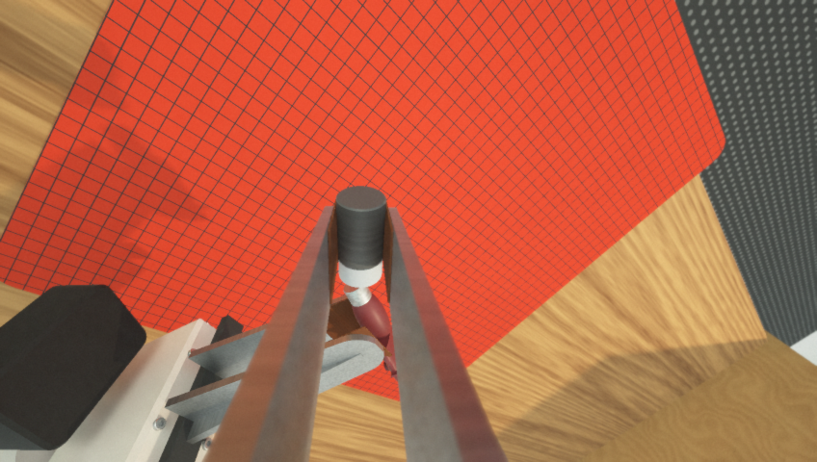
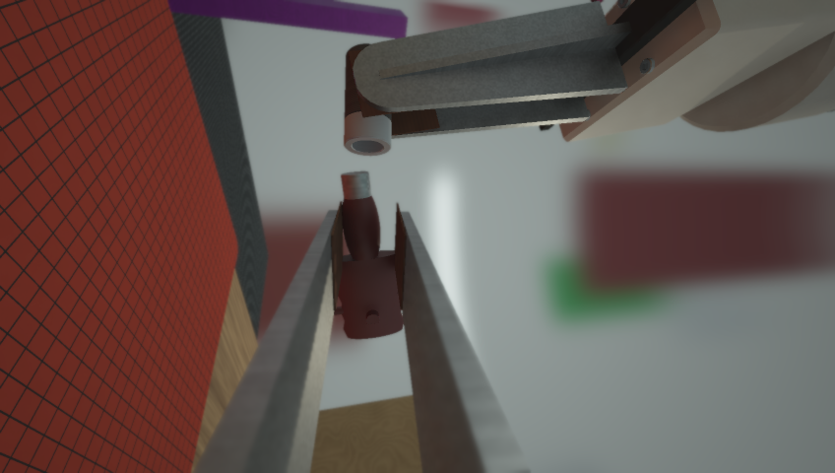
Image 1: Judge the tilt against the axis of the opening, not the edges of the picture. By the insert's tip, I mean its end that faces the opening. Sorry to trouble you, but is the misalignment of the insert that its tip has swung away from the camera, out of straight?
Yes

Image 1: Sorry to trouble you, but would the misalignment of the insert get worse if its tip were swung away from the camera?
Yes

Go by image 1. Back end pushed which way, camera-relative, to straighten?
Away from the camera.

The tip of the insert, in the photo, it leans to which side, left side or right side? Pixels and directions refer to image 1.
left

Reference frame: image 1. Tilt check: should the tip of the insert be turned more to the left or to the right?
right

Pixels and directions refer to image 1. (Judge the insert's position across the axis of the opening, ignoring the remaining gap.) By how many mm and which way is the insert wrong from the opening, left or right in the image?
2.8 mm left

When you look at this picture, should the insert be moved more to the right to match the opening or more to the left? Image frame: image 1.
right

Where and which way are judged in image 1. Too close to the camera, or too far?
Too far.
